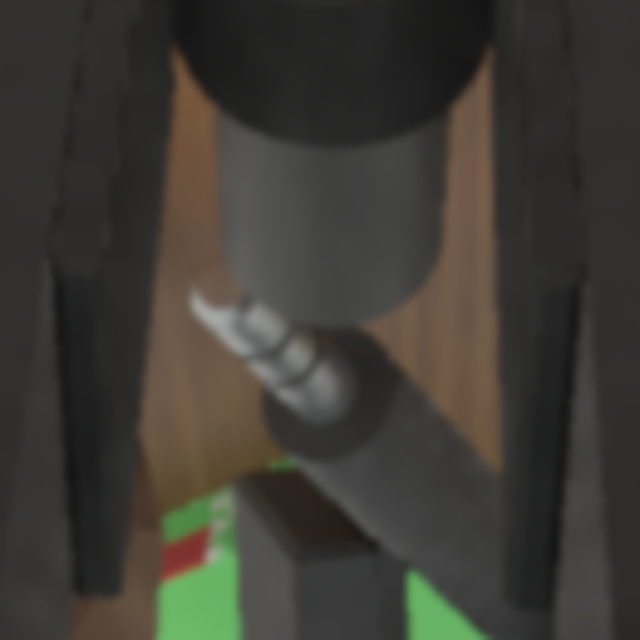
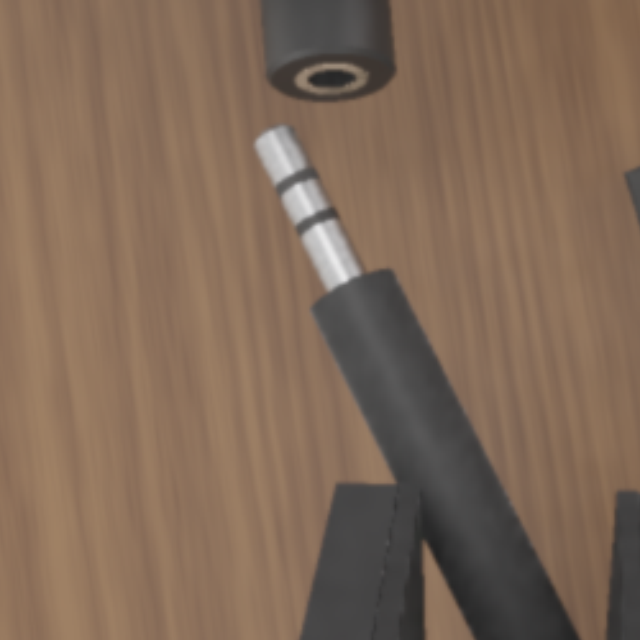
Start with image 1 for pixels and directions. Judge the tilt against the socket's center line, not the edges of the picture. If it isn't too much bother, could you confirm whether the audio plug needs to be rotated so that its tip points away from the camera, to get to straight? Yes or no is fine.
Yes

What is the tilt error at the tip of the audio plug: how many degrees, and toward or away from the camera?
7° toward the camera

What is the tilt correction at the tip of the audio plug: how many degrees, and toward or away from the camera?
7° away from the camera

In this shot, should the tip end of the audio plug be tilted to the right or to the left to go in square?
It should be tilted to the right.

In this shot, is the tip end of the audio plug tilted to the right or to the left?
It's tilted to the left.

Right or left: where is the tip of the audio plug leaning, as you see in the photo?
left

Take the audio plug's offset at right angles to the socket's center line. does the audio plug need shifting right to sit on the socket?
yes
